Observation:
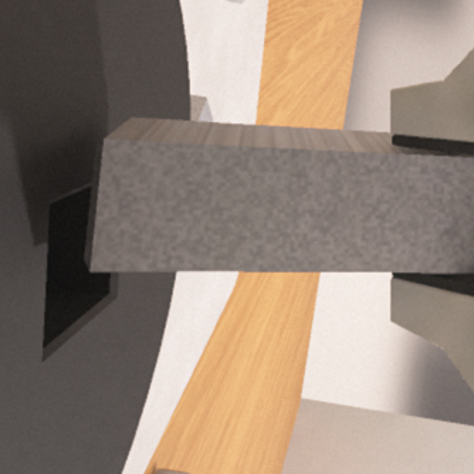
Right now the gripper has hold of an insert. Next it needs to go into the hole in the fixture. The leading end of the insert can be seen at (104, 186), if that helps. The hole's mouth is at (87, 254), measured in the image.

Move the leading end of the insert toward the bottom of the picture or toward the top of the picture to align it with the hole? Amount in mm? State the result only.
10.1 mm down

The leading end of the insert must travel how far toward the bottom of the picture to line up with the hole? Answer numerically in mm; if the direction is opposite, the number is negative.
10.1

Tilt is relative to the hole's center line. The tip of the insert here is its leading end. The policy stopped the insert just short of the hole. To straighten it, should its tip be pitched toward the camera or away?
Its tip should be pitched away from the camera.

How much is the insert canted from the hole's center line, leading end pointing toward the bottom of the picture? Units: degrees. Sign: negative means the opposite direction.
0

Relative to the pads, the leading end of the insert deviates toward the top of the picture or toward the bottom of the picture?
Up

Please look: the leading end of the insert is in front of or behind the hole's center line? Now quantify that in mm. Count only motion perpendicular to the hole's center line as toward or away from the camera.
6.1 mm in front

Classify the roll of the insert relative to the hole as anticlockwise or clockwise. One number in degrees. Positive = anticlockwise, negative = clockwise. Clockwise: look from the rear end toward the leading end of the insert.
2
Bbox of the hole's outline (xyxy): [46, 175, 120, 352]
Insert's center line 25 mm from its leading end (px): (268, 192)
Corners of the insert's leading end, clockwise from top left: (96, 145), (121, 125), (111, 221), (84, 259)
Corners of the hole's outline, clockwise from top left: (53, 205), (120, 175), (115, 293), (46, 352)
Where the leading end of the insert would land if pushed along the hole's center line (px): (81, 186)
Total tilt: 14 degrees
